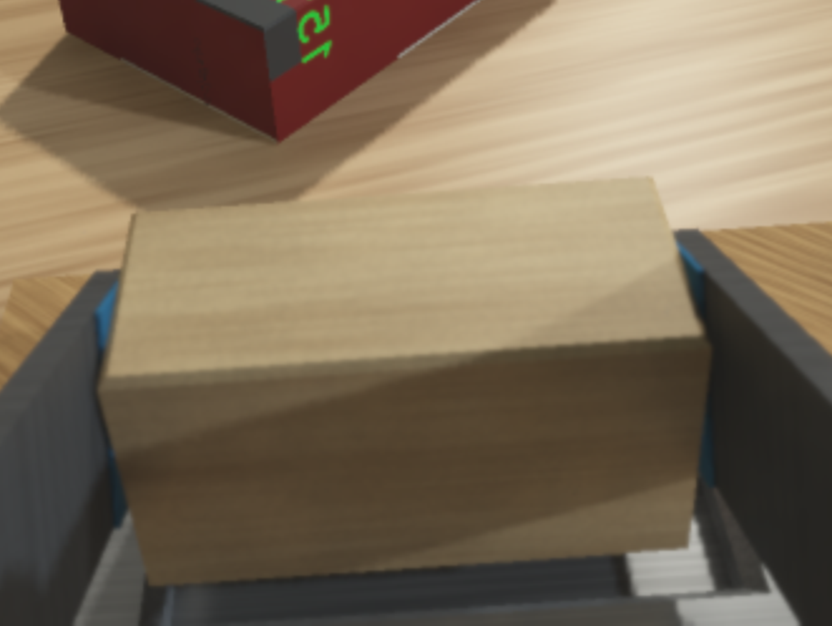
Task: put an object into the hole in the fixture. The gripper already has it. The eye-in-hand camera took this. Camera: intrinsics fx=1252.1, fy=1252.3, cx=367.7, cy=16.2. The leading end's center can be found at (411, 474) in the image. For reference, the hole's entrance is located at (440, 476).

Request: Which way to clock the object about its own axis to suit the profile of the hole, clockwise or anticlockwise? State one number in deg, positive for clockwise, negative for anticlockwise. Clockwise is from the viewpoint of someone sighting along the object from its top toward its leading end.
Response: 0
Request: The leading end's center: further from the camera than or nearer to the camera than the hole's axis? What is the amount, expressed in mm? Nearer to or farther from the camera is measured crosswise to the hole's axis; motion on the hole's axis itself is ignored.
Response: Nearer, 2 mm
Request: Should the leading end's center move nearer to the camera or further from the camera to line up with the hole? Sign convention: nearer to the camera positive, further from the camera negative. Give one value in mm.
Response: -2
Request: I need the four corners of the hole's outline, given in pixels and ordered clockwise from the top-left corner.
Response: (184, 392), (677, 357), (746, 577), (158, 617)
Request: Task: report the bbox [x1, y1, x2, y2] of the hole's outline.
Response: [158, 357, 746, 617]
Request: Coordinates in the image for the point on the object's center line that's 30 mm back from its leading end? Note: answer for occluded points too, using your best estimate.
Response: (397, 276)
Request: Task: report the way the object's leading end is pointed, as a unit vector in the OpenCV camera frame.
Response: [0.07, 0.84, 0.54]
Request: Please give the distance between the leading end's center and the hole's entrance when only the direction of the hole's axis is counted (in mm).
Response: 4 mm
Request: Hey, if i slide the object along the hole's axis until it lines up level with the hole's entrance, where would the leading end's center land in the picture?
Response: (413, 496)
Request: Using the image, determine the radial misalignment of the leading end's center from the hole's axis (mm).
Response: 4 mm
